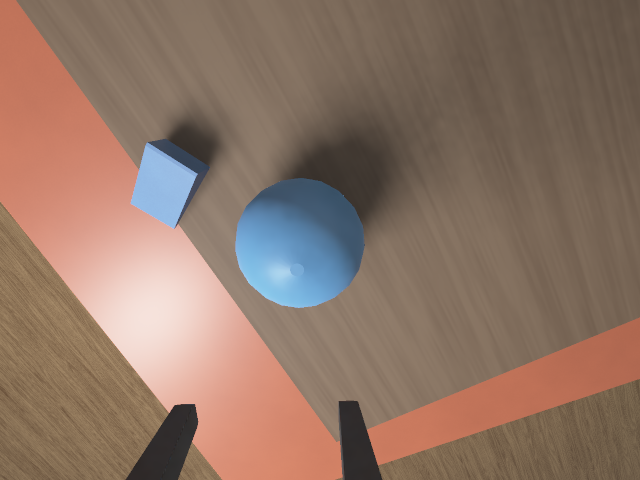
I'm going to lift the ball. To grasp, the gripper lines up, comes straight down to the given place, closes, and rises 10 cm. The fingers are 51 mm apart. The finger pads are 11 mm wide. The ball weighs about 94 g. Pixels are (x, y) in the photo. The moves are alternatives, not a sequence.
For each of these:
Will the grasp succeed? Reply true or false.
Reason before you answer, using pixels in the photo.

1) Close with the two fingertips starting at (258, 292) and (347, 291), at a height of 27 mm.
Way in: clear.
The fingers overlap it by 25 mm from their tips.
They only catch its edge, so the first finger pushes it aside.
Answer: false

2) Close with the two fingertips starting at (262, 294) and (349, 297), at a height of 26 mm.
Way in: clear.
The fingers overlap it by 22 mm from their tips.
They only catch its edge, so the first finger pushes it aside.
Answer: false
